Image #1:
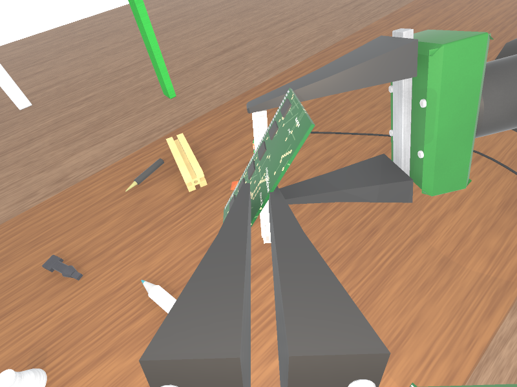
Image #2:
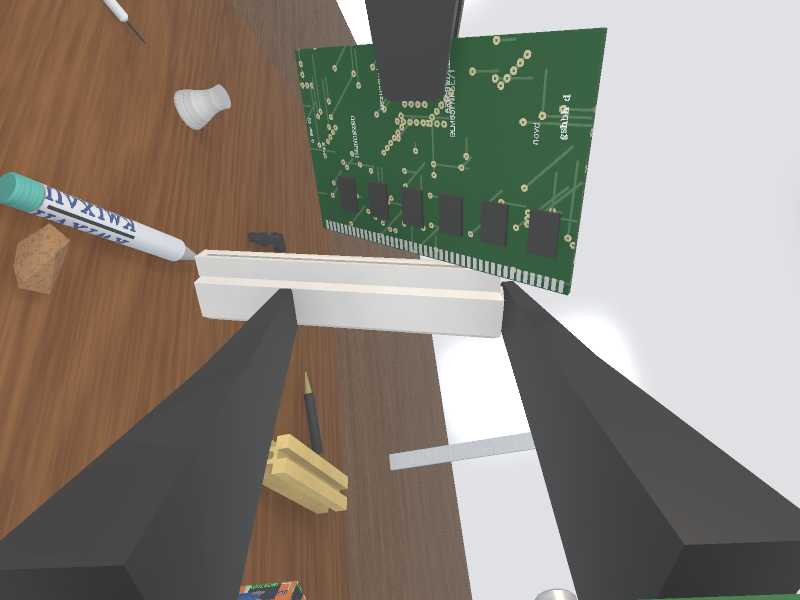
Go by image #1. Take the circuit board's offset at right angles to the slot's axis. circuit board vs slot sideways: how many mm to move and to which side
6.4 mm, right
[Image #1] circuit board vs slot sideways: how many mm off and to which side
6.4 mm, left
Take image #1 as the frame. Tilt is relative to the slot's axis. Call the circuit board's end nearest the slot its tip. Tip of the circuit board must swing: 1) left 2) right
2
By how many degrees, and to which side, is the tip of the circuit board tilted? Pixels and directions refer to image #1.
3° to the left
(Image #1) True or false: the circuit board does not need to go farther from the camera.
False
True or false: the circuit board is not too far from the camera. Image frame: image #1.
True
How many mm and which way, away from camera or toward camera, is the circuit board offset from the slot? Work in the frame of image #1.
25.3 mm toward the camera.
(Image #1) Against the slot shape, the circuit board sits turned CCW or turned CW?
CW
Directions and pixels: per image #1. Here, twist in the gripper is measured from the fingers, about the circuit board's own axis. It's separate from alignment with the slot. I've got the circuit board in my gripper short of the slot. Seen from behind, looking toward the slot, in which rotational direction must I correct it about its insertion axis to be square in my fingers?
Counter-clockwise
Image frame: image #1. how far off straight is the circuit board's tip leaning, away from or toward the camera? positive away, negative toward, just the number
-2°
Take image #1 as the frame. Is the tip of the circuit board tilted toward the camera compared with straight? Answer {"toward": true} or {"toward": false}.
{"toward": true}
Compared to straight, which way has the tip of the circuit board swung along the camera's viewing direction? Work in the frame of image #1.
Toward the camera
